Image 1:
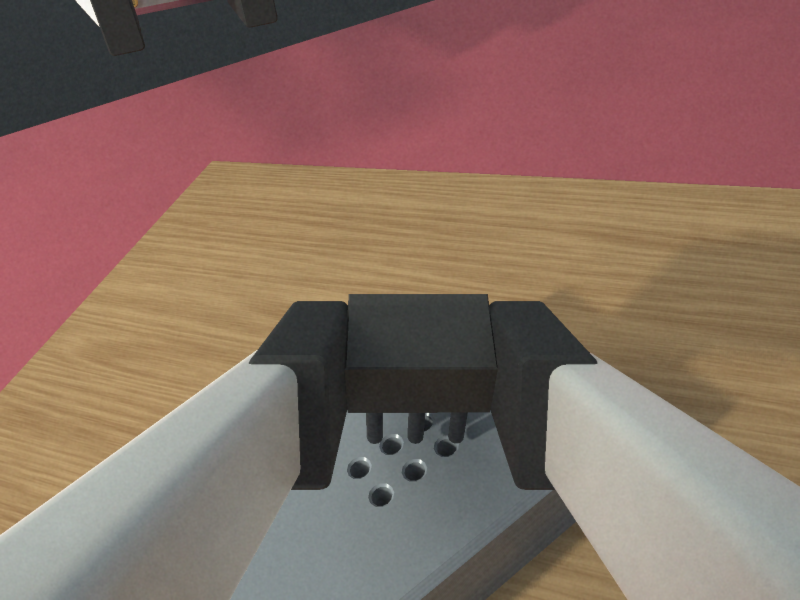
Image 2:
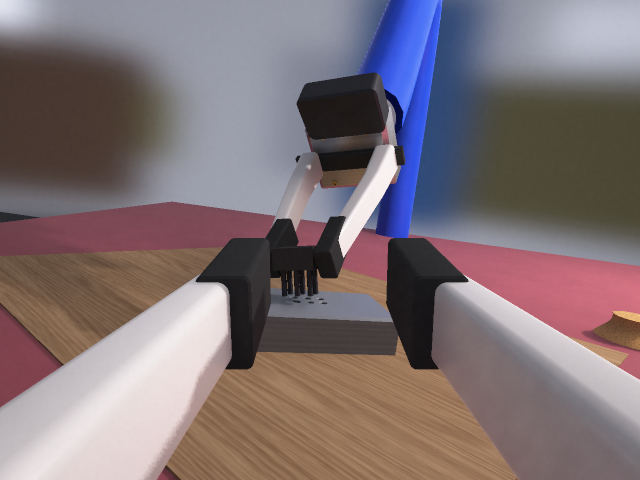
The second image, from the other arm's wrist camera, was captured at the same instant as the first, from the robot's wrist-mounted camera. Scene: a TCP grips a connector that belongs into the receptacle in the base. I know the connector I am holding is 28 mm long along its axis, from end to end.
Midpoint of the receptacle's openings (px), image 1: (402, 457)
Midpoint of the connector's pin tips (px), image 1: (414, 419)
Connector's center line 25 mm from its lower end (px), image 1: (419, 340)
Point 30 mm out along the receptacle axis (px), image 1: (367, 360)
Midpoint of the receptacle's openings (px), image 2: (308, 300)
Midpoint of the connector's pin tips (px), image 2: (300, 294)
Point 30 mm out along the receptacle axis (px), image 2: (315, 250)
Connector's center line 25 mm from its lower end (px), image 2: (297, 251)
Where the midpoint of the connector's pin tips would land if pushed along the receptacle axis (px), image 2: (299, 301)
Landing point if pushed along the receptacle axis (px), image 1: (418, 430)
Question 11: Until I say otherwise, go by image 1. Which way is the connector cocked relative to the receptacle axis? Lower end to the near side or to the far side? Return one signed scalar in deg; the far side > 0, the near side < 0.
6
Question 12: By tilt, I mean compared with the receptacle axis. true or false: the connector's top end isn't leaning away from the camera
true
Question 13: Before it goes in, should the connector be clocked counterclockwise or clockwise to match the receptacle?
counterclockwise
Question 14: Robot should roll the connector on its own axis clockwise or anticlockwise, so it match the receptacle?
anticlockwise
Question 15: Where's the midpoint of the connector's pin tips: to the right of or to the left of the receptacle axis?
Right
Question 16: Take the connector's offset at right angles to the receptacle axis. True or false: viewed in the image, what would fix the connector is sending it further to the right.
False
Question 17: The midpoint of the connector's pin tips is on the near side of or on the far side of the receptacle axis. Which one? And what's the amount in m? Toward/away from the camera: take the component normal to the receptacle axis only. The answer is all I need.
Far side, 0.0049 m
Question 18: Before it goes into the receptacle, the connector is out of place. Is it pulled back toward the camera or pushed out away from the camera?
Pushed out
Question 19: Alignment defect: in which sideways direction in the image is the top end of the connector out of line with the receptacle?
Right
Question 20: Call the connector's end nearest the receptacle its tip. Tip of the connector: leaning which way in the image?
Left
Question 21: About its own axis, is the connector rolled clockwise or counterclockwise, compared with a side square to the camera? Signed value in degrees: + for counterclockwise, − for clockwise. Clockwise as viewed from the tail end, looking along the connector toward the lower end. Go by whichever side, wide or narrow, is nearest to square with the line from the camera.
4
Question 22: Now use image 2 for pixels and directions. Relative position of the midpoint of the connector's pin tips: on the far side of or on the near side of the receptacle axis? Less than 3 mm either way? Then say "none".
Near side
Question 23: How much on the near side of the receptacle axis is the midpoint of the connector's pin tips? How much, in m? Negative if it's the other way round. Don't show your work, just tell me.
0.0044
